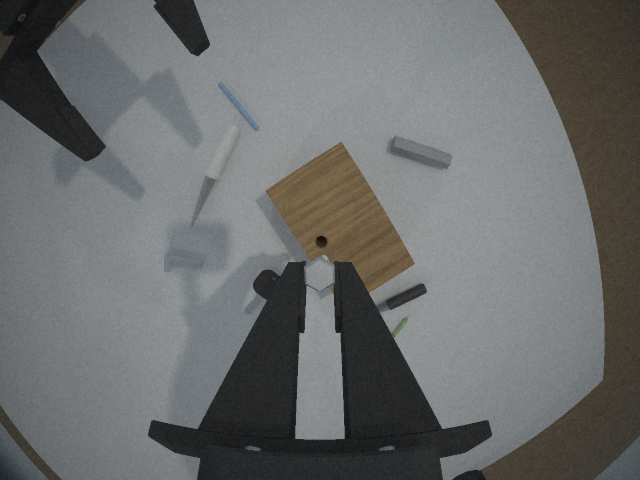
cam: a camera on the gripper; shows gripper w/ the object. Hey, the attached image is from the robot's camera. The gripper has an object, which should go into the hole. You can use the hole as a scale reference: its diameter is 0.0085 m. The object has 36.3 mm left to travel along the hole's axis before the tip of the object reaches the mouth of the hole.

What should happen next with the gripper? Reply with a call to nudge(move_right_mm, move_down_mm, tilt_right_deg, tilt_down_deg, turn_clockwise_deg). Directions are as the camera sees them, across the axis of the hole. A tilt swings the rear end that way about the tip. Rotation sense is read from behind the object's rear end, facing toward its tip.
nudge(-0.4, -5.0, 2, 7, 0)
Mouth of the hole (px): (321, 242)
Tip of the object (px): (322, 261)
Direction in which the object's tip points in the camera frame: [0.03, -0.04, 1.00]
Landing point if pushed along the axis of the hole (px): (321, 249)
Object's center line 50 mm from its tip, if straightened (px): (323, 288)
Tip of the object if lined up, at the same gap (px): (321, 252)
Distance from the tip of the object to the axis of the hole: 5.0 mm
